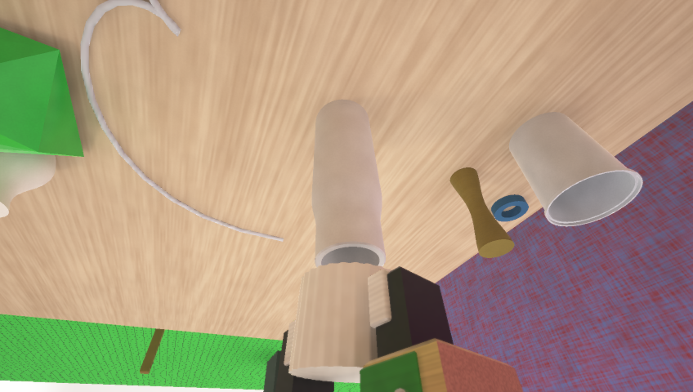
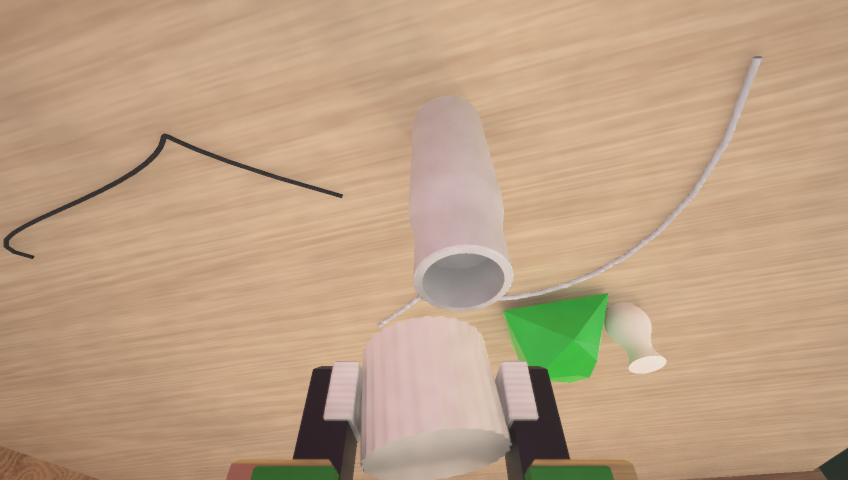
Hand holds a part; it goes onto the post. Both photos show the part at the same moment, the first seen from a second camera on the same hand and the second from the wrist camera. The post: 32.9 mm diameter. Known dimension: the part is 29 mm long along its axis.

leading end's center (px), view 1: [352, 284]
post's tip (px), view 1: [350, 262]
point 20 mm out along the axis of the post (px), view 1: [352, 305]
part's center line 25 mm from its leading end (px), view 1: [350, 360]
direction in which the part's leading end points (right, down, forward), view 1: [0.04, -0.79, 0.62]
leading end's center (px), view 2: [423, 352]
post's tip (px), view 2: [463, 282]
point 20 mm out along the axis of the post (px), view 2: [468, 335]
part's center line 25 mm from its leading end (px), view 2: [434, 439]
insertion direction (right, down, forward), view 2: [0.00, -0.67, 0.74]
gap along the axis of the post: 19.0 mm
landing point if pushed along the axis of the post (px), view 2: [423, 303]
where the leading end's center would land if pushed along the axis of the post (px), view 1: [349, 241]
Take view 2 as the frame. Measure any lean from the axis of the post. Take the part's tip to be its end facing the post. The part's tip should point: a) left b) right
b
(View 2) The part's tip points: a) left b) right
a
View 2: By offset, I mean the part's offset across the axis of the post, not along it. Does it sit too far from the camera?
Yes.
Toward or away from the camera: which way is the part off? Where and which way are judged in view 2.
Away from the camera
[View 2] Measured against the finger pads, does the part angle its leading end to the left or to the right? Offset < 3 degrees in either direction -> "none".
left
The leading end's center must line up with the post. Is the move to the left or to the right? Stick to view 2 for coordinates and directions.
right
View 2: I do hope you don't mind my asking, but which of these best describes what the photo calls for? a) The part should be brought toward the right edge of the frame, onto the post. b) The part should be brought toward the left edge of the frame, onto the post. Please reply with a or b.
a
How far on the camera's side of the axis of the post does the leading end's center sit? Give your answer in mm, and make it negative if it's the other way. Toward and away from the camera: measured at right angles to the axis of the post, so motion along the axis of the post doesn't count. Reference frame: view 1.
17.2
